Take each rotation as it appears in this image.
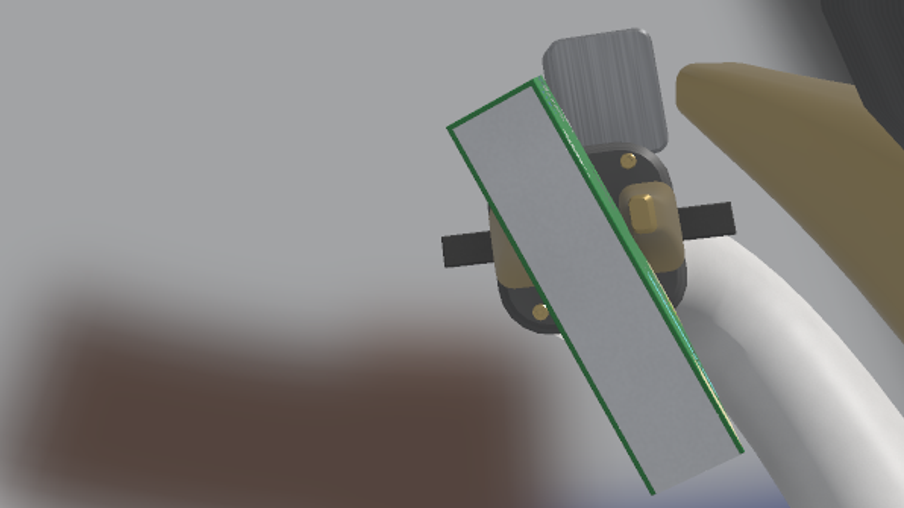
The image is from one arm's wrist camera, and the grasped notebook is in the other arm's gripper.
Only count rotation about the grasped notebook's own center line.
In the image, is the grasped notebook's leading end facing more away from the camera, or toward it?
toward
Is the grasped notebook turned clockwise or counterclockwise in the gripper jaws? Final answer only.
counterclockwise
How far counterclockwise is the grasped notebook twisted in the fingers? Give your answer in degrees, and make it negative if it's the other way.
21
